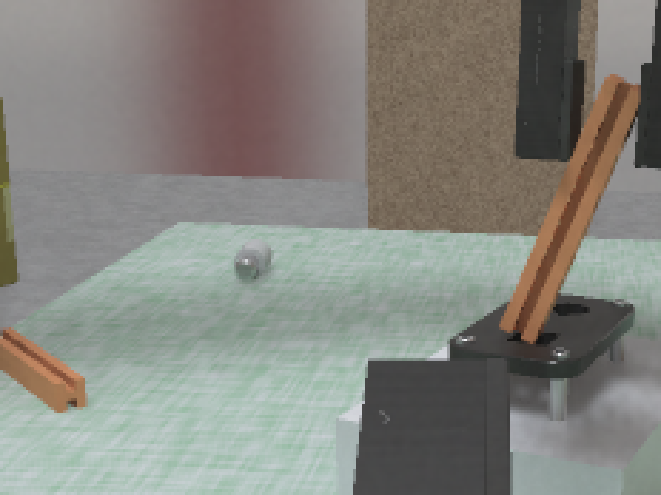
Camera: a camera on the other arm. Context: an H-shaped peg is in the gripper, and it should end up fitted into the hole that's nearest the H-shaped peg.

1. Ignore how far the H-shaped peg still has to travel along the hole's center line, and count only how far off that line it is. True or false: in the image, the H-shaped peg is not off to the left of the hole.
False
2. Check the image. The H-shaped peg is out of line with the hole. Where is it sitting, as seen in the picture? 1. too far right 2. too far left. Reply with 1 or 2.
2
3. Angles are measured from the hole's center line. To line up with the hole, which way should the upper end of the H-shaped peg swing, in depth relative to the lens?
Away from the lens
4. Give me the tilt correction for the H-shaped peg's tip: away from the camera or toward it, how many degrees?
Toward the camera, 7°
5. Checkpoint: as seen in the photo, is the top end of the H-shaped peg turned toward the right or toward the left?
right
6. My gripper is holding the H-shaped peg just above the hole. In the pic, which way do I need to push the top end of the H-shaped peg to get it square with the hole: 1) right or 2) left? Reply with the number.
2
